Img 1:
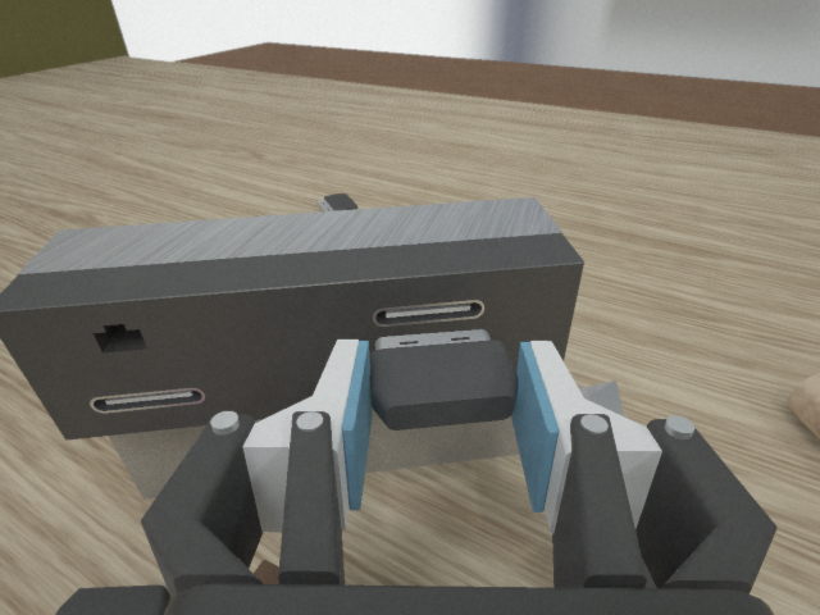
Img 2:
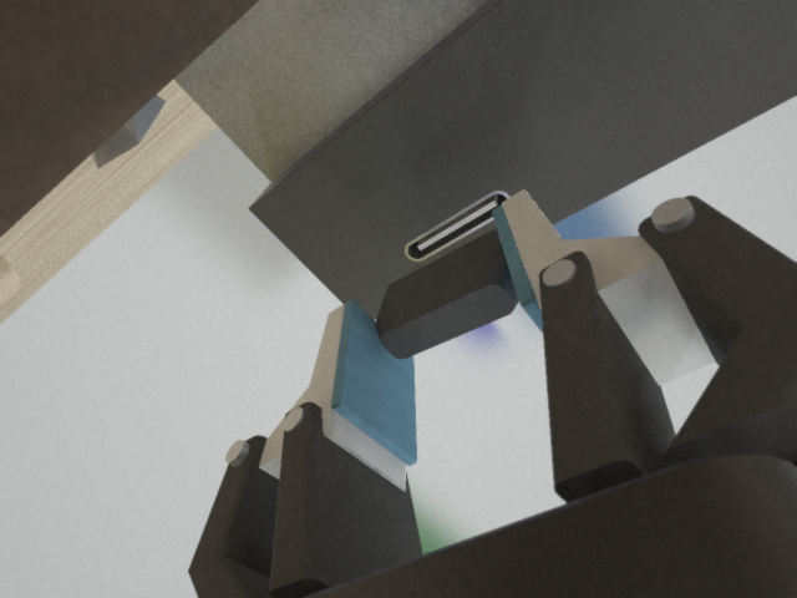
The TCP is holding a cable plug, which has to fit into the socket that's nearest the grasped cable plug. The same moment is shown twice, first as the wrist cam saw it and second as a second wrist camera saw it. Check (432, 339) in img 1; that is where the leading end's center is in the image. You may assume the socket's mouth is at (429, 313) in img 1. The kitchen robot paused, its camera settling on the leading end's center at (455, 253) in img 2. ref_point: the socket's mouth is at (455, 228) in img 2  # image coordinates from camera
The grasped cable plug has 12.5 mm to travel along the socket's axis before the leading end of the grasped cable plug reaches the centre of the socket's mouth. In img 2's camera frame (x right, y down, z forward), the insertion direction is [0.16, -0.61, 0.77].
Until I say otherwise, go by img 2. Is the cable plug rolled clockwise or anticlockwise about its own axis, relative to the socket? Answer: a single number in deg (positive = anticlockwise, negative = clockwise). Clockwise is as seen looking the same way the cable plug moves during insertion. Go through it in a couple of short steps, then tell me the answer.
Across its leading end, its midline runs from (406, 279) to (510, 224)
Matched to the socket, that would run from (407, 280) to (509, 223)
So it's rolled about 2° clockwise
So: -2
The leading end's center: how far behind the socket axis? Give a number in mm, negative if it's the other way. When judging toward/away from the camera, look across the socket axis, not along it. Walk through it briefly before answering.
Img 2: leading end at (455, 253), socket at (455, 228)
Img 1: leading end at (432, 339), socket at (429, 313)
Let g be the gap along the axis, d the offset away from img 2's camera, and s the offset to the right in img 2
s ≈ 1.1 mm
In img 2 it looks 6.0 mm out along the axis: 0.5 g + 0.87 d - 0.01 s = 6.0
In img 1 it looks 7.0 mm out along the axis: 0.61 g - 0.46 d - 0.65 s = 7.0
Solving: g = 12.5 mm, d = -0.3 mm
So: -0.3
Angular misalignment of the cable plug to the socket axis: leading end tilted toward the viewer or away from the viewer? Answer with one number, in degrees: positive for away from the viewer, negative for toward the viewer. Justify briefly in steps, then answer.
If it were straight, the cable plug would be seen about 33° from end-on
It's seen about 33° from end-on
Its rear end leans 33 - 33 = 0°
So: 0
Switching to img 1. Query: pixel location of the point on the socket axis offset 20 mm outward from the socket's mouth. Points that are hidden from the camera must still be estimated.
(440, 359)
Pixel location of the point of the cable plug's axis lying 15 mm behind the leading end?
(442, 378)
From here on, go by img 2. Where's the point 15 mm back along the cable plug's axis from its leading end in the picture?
(449, 290)
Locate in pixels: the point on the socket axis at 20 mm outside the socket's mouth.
(447, 271)
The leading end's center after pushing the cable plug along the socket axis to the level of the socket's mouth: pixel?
(459, 227)
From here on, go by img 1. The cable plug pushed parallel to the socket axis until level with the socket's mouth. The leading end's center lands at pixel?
(425, 312)
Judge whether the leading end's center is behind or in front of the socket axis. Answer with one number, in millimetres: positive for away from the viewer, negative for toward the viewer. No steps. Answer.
-0.7
